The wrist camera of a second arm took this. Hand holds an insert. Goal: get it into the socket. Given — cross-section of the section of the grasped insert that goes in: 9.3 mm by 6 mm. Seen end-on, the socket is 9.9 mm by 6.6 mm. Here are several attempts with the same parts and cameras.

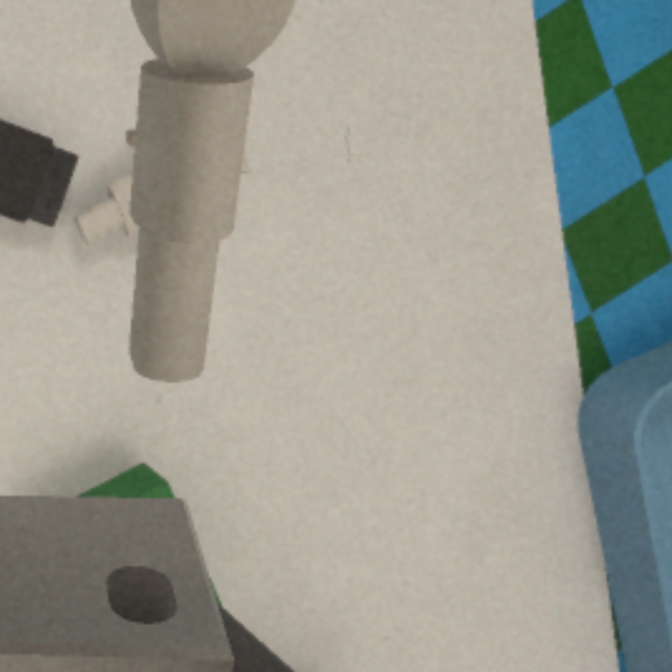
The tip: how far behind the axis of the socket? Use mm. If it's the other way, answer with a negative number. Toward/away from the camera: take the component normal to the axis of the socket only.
0.0
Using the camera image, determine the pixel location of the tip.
(165, 362)
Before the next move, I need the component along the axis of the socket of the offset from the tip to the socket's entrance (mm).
24.5 mm

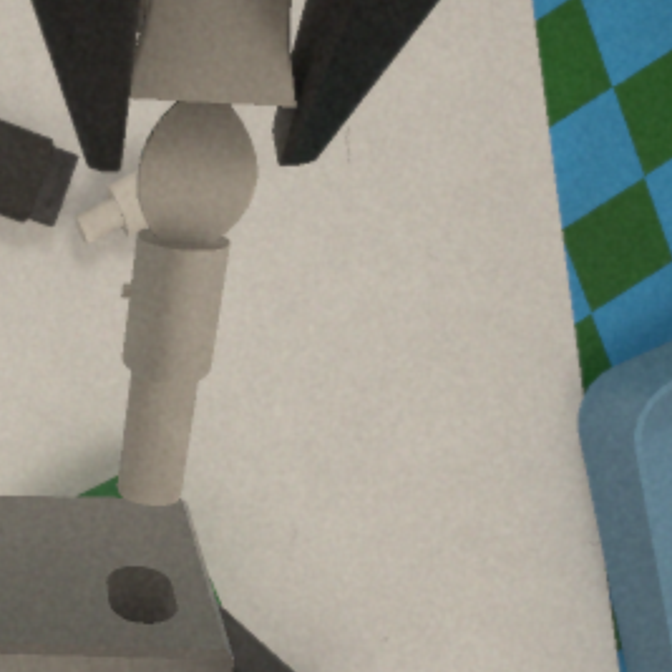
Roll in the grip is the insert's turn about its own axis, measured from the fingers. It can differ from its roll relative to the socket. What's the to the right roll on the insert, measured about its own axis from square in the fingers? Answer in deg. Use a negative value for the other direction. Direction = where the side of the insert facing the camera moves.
-7
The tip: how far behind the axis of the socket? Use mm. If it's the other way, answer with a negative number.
2.7
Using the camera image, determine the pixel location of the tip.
(148, 488)
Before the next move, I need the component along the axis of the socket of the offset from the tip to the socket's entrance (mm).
10.5 mm

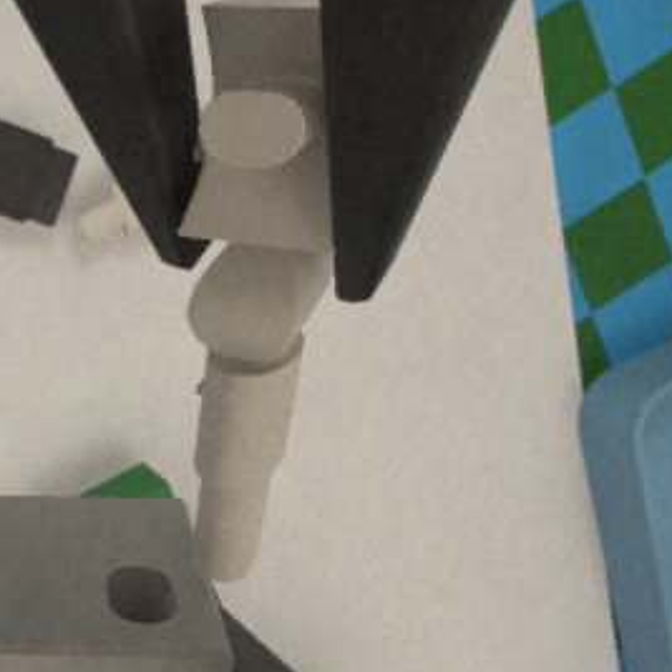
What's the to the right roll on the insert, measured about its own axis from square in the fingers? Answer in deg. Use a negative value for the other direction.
12
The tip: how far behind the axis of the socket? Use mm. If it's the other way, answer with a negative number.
8.2
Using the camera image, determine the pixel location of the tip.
(224, 559)
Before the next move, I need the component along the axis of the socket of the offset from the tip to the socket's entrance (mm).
0.1 mm

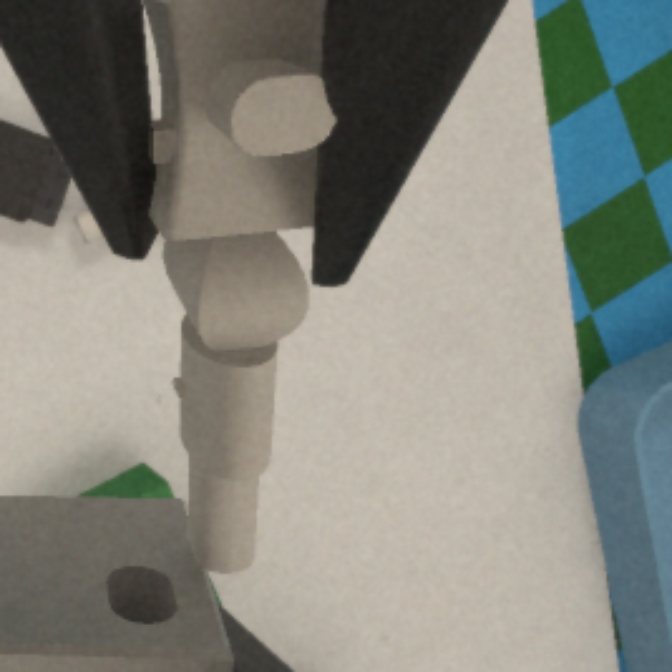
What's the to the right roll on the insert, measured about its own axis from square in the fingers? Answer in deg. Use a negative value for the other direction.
28
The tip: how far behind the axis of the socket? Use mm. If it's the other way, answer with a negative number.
7.9
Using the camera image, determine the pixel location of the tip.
(220, 549)
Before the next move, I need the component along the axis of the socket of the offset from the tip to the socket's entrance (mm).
1.4 mm

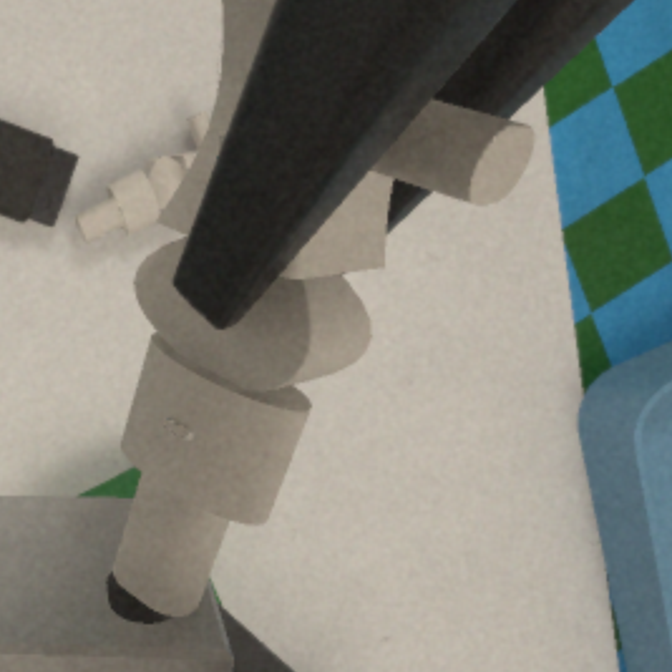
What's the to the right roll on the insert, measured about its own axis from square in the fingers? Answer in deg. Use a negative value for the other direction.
-6
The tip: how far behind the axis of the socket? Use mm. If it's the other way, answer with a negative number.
-0.7
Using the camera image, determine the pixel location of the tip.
(154, 588)
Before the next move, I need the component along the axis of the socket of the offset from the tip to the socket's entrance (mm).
1.2 mm

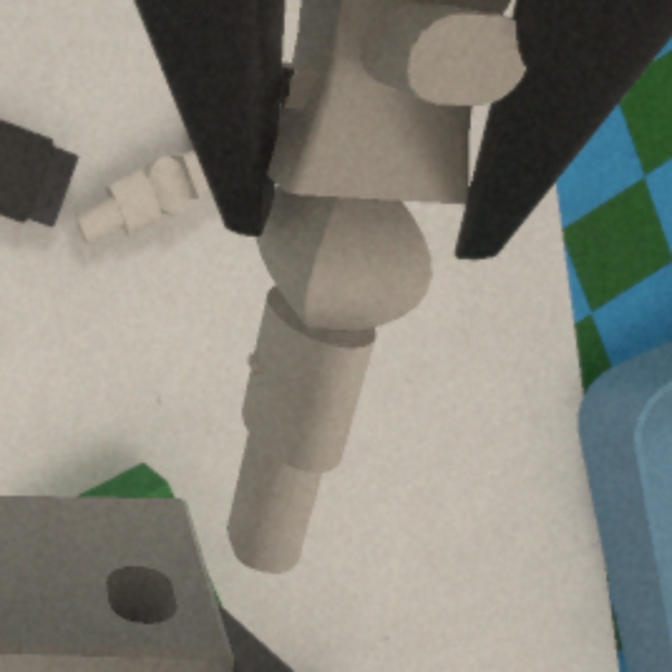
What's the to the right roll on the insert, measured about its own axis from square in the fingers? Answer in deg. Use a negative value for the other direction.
24
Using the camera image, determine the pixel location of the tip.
(260, 547)
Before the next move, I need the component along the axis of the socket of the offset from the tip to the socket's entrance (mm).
5.4 mm

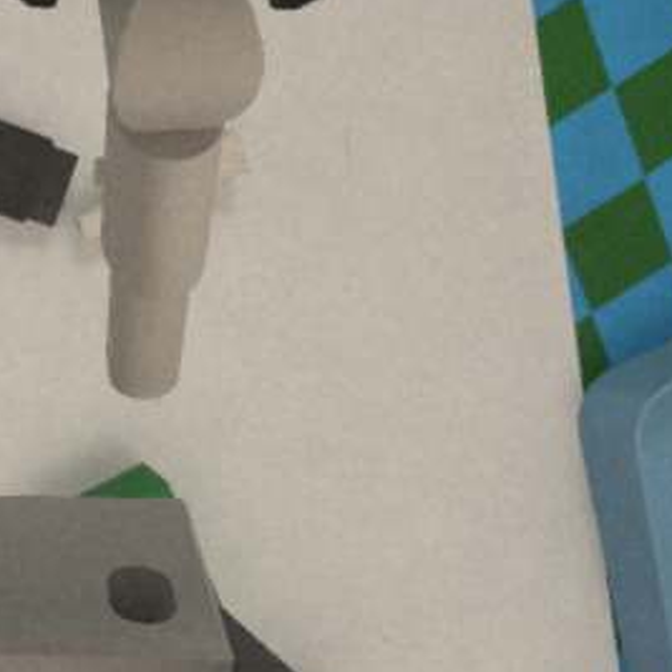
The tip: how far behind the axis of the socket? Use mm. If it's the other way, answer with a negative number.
-0.5
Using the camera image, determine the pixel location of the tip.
(141, 366)
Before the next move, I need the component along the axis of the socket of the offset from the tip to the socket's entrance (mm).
24.2 mm

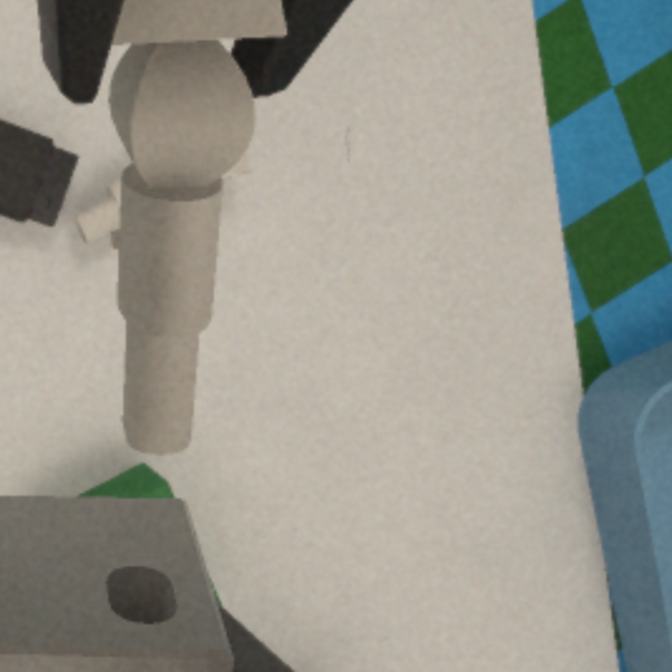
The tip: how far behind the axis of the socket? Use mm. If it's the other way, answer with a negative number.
3.9
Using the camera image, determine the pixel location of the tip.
(155, 433)
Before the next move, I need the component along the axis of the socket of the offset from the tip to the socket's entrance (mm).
15.8 mm
